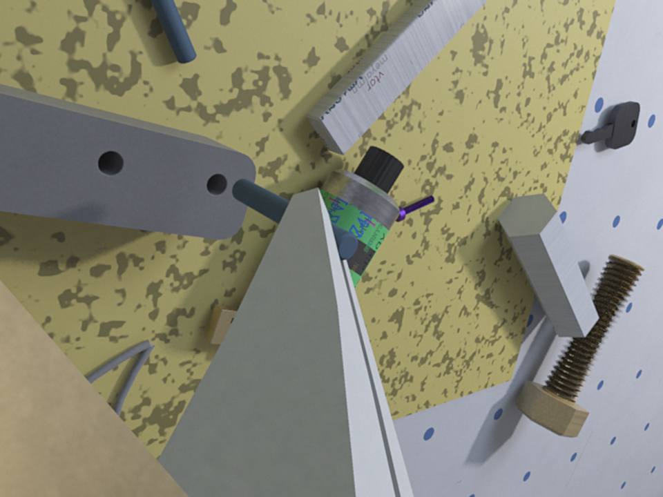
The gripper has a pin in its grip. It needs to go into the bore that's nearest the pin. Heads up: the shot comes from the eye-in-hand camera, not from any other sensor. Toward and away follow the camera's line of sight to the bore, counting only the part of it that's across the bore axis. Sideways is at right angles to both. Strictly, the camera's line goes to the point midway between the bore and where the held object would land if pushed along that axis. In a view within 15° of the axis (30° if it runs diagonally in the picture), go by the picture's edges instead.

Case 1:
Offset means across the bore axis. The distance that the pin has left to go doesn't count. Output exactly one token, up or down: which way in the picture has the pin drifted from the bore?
up
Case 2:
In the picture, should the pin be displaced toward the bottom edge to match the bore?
Yes
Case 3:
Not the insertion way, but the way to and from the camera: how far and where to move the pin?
4.2 mm farther from the camera
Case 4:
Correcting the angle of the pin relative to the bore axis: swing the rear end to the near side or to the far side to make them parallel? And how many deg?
0°
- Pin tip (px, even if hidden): (241, 189)
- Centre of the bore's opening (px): (216, 184)
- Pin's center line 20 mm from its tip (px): (287, 214)
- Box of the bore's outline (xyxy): [206, 174, 226, 195]
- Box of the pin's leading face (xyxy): [233, 180, 249, 198]
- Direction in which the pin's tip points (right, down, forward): [-0.59, -0.34, 0.73]
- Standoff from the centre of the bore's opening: 17.5 mm
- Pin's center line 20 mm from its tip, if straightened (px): (287, 214)
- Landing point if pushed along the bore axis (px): (207, 171)
